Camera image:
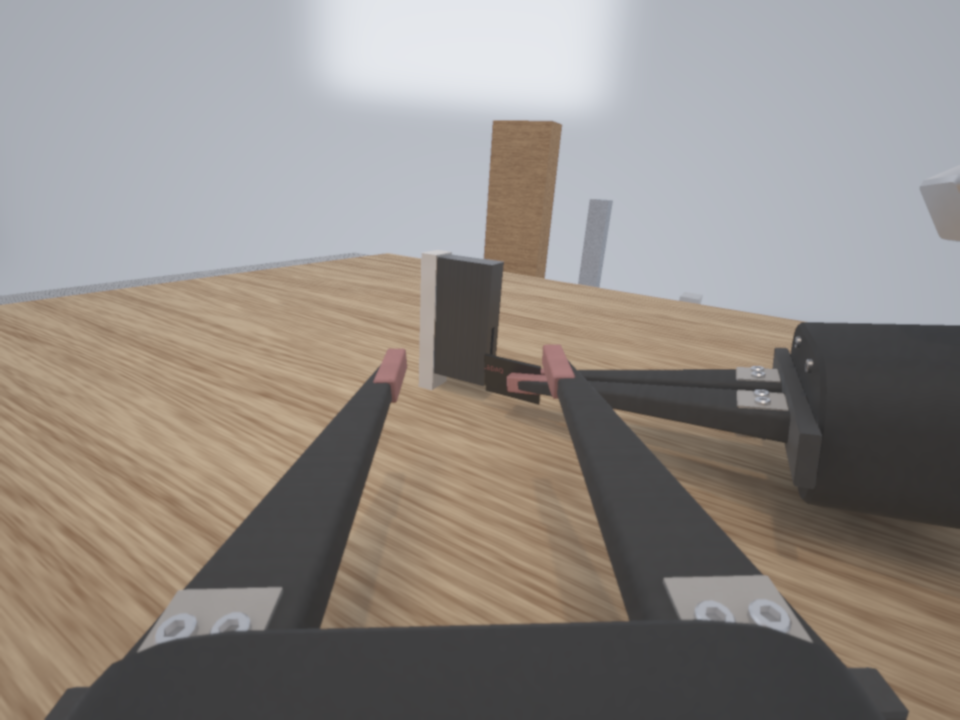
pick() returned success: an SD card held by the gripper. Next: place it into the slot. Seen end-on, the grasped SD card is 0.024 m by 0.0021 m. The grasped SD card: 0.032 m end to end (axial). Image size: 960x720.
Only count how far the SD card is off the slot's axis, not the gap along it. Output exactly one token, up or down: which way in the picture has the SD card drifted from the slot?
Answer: down
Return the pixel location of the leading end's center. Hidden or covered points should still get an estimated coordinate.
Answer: (485, 372)
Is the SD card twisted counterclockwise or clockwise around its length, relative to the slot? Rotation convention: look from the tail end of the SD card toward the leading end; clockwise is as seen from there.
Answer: Counterclockwise
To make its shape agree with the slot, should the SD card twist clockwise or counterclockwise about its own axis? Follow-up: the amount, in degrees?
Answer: Clockwise, 14°
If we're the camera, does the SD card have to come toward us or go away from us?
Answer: away from us
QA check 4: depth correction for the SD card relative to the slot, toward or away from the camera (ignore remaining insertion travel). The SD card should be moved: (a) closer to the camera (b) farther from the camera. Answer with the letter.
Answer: b
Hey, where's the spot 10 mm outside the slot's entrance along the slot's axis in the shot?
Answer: (507, 352)
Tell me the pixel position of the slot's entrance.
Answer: (491, 349)
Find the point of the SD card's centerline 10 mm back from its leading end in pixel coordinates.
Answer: (501, 376)
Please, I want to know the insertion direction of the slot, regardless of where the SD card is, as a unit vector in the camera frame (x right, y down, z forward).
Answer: [-0.89, -0.21, 0.40]
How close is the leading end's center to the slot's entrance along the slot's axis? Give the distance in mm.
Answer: 2.5 mm
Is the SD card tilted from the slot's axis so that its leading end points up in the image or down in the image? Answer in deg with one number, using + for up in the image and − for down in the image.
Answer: 0
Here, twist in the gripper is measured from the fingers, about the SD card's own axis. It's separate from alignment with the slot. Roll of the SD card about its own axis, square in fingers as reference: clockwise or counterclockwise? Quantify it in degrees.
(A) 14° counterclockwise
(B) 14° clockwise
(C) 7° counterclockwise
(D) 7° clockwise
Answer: A
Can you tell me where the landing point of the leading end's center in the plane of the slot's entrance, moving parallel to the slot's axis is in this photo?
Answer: (481, 371)
